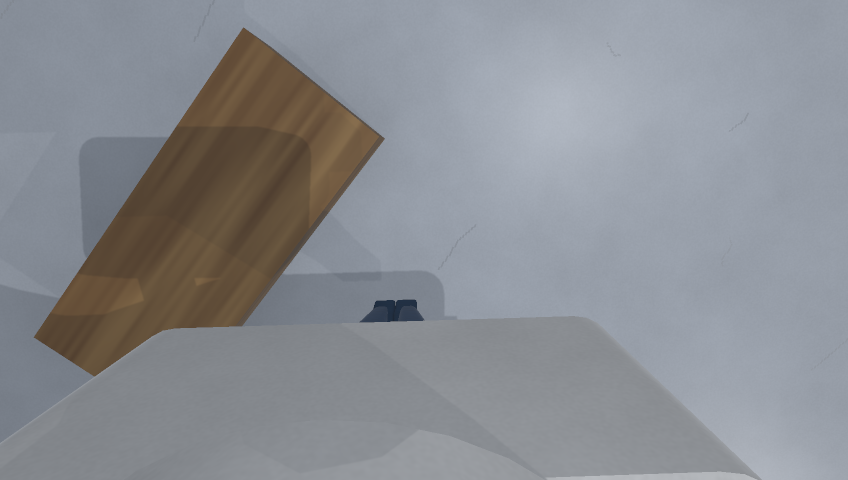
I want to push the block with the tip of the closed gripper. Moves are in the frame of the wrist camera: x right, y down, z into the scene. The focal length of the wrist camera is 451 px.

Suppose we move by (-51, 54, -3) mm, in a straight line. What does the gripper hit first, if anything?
Nothing

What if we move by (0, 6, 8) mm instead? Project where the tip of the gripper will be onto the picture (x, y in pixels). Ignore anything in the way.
(397, 321)

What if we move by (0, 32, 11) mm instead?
(397, 382)
